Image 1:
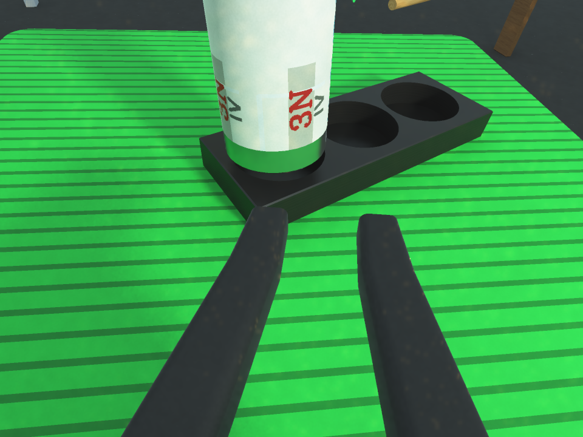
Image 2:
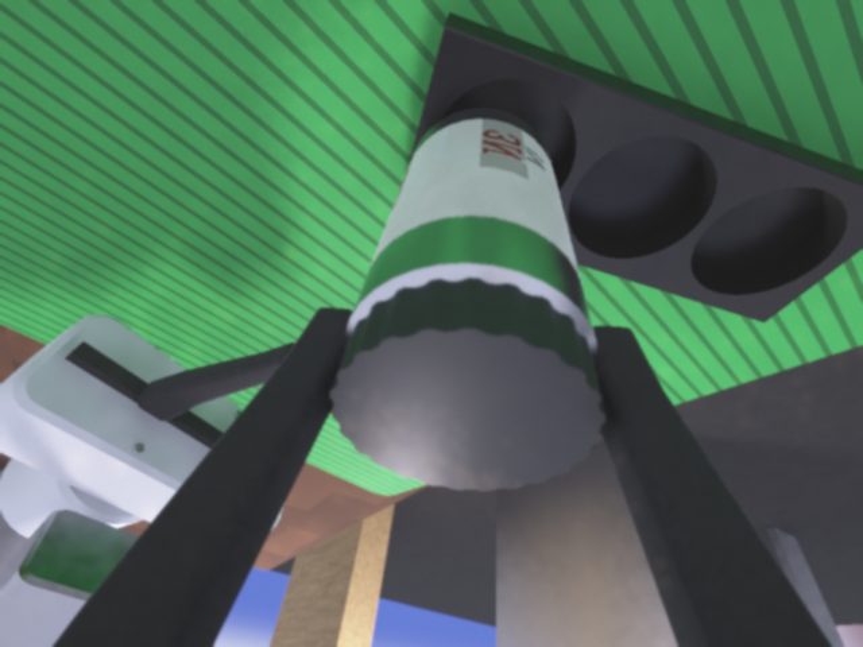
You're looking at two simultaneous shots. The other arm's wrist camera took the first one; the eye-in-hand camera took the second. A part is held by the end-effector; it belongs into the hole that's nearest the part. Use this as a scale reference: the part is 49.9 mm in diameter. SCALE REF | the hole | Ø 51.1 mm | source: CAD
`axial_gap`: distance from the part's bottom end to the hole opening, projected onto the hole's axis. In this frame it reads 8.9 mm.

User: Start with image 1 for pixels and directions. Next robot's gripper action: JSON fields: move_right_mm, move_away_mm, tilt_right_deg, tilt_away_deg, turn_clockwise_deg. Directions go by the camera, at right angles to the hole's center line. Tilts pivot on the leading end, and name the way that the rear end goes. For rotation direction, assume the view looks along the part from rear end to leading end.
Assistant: {"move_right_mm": 1.1, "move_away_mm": 9.1, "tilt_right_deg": 3, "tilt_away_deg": -2, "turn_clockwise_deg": 0}
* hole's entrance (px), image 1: (277, 149)
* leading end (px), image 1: (275, 146)
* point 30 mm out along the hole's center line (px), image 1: (279, 98)
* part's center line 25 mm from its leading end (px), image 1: (274, 99)
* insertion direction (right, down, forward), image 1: [-0.05, 0.69, 0.72]
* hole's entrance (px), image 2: (502, 157)
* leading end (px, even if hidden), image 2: (478, 182)
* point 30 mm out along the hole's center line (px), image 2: (502, 201)
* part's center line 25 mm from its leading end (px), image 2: (476, 215)
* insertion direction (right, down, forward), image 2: [0.11, -0.72, 0.68]
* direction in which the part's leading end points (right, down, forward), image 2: [0.11, -0.67, 0.73]
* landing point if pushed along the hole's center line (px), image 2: (479, 170)
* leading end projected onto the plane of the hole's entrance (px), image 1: (275, 160)
